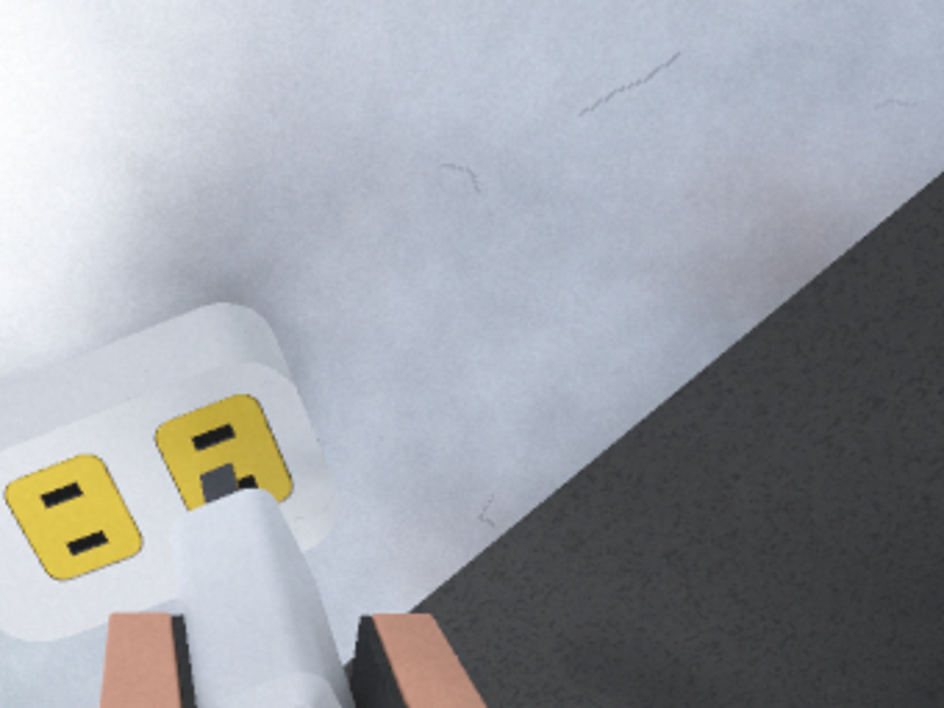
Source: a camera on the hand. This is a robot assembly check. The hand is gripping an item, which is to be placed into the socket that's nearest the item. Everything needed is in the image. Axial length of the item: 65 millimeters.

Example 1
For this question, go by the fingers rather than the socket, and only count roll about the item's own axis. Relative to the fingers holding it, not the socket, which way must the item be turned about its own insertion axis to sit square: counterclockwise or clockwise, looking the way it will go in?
Clockwise

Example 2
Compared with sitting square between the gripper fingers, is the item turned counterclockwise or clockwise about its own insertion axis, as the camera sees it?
Counterclockwise

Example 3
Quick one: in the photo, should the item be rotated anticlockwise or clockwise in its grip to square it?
It should be rotated clockwise in its grip.
